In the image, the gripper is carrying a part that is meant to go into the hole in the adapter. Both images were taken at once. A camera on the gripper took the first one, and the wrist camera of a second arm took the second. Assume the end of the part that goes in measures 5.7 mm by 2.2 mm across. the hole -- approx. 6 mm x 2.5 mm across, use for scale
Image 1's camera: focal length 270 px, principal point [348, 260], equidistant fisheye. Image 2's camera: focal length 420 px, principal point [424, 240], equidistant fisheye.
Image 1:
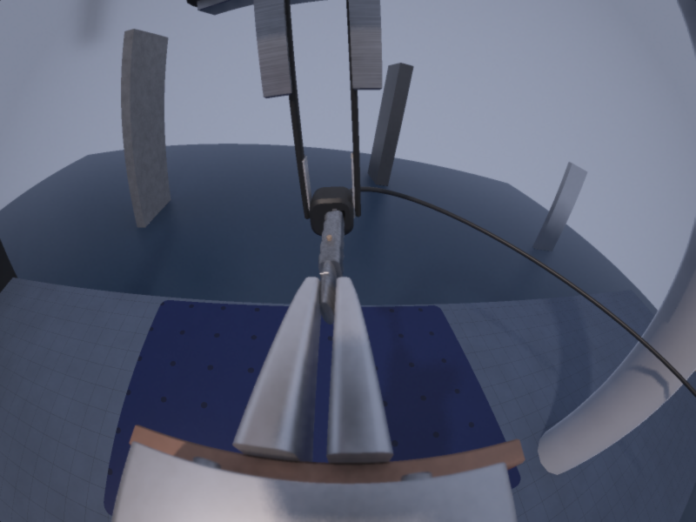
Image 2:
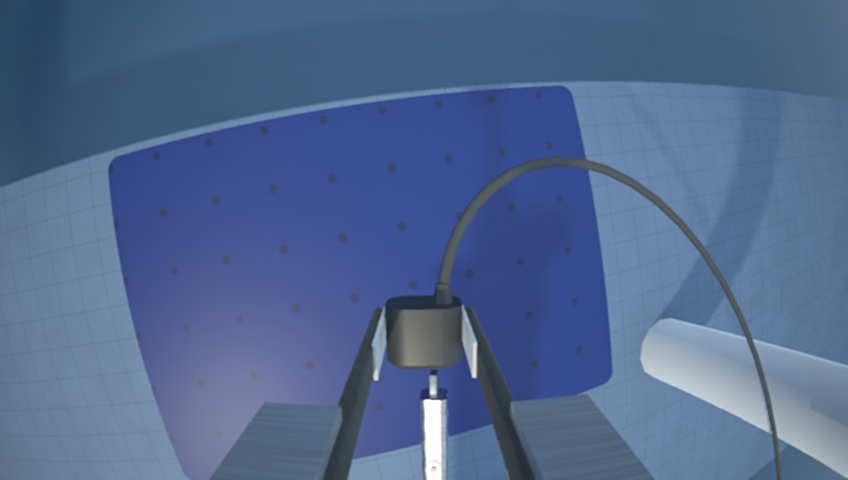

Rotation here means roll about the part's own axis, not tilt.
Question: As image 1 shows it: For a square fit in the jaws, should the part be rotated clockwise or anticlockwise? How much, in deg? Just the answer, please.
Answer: 10 deg clockwise

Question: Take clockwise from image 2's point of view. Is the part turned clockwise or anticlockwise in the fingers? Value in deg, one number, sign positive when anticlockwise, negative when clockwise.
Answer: -10
